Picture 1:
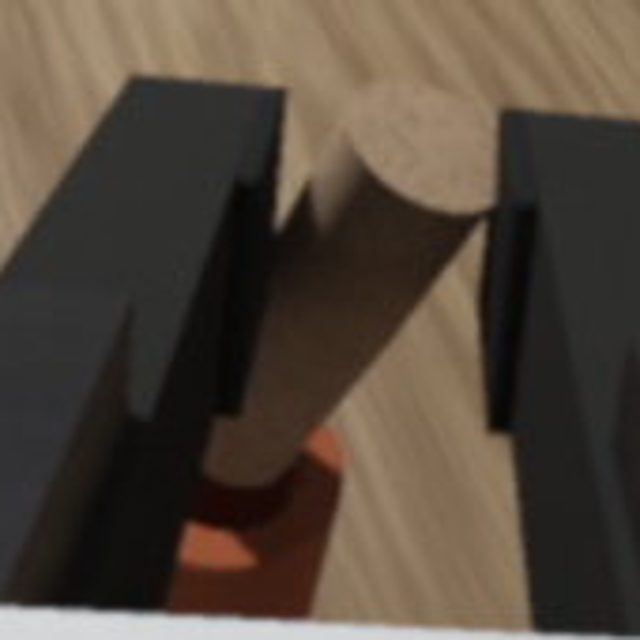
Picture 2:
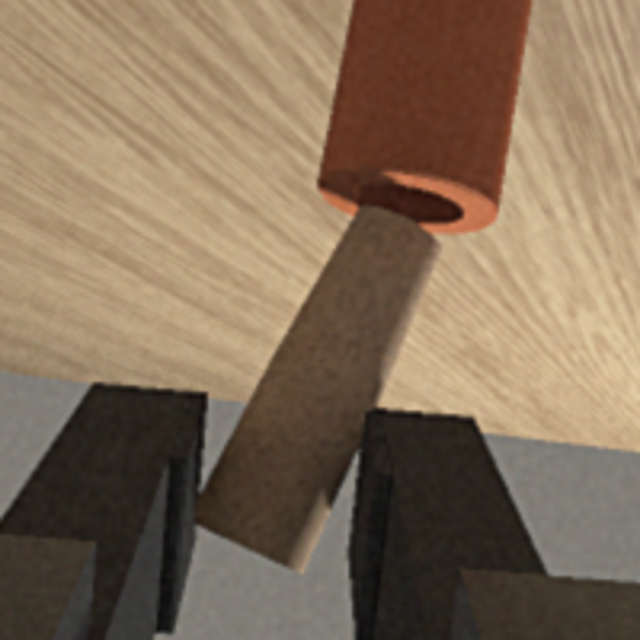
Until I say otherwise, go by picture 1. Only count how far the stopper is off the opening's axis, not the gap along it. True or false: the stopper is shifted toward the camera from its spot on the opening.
False
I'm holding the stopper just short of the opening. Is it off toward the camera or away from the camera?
It's off away from the camera.
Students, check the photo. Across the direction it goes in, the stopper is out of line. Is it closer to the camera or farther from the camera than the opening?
Farther
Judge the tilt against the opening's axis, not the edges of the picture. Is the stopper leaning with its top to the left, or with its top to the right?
Top to the right
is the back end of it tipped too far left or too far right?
right
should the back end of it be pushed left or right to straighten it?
left
